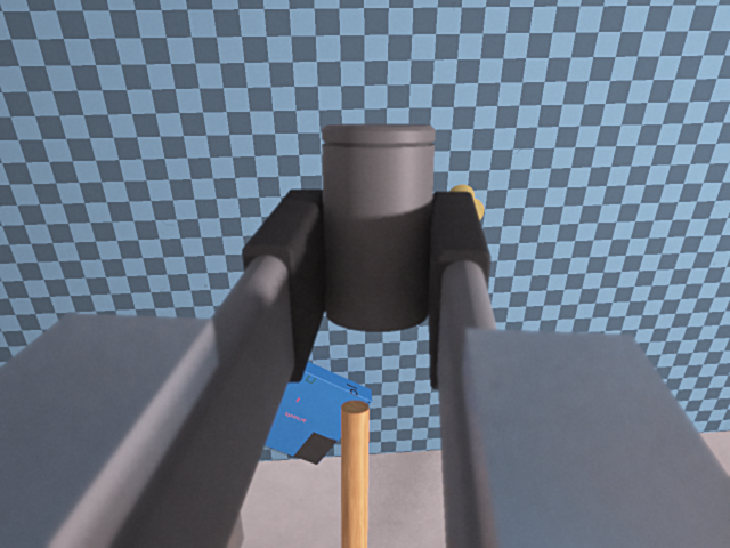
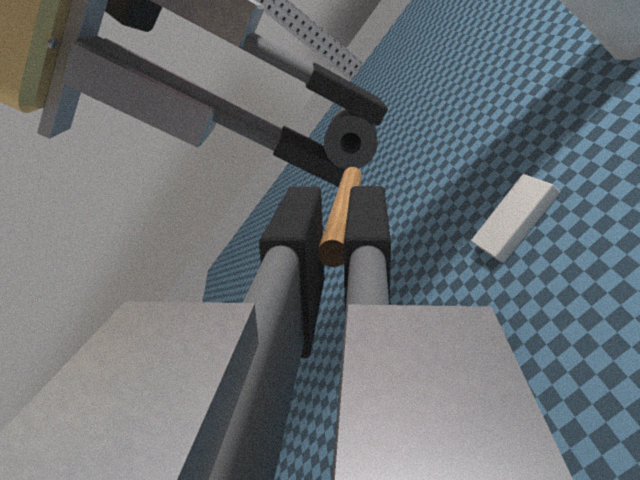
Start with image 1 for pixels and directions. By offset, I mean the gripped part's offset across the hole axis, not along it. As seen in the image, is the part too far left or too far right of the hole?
Too far left

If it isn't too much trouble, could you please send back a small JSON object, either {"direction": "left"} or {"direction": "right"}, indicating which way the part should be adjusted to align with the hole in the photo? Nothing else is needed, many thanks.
{"direction": "right"}

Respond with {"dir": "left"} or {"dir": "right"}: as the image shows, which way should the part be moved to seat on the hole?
{"dir": "right"}

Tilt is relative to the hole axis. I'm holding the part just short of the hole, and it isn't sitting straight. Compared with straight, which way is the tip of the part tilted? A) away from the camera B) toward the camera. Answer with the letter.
A

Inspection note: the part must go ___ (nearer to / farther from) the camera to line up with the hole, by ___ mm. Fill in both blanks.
Nearer to, 5.5 mm
